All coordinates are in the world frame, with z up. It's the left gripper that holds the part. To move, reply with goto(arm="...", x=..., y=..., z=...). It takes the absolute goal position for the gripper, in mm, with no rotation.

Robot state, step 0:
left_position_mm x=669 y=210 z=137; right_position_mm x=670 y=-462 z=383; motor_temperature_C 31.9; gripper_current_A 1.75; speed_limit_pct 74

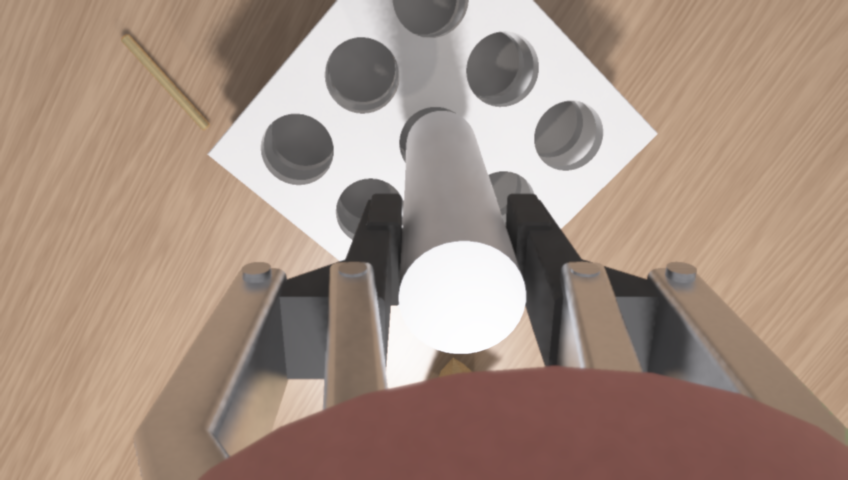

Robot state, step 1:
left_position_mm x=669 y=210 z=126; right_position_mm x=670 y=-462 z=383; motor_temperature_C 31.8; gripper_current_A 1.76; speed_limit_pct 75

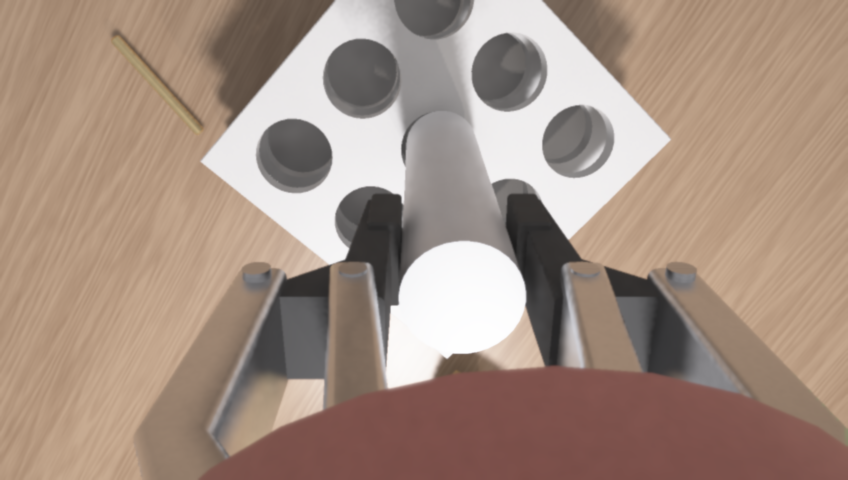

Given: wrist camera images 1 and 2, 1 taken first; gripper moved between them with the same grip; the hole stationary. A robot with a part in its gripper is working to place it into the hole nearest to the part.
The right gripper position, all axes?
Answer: x=670 y=-462 z=383
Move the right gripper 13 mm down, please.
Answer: goto(arm="right", x=670, y=-462, z=370)
